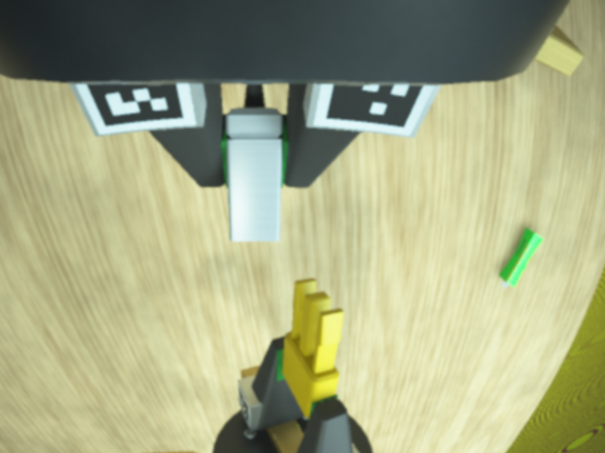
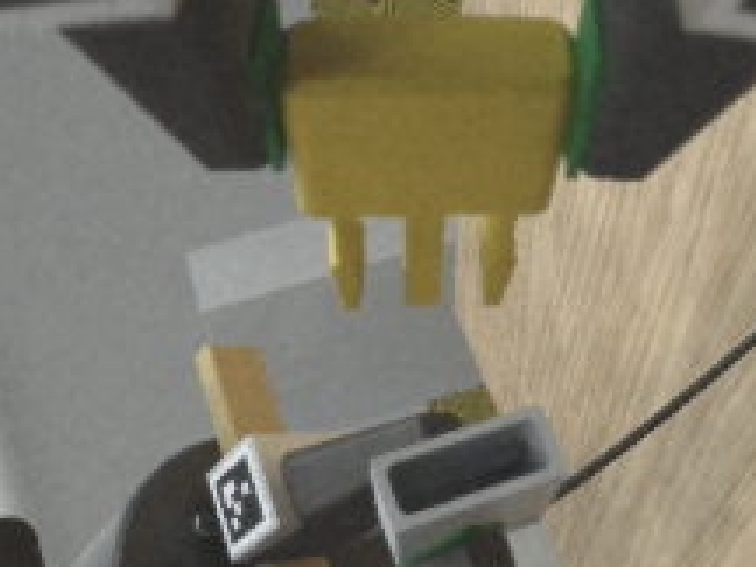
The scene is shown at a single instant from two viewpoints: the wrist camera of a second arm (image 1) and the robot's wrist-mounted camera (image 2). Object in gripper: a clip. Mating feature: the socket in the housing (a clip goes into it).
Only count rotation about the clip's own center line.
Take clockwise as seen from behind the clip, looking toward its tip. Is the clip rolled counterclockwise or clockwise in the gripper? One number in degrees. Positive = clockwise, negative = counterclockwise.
-3
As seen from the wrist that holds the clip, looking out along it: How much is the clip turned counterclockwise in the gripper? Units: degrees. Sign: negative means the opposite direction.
3
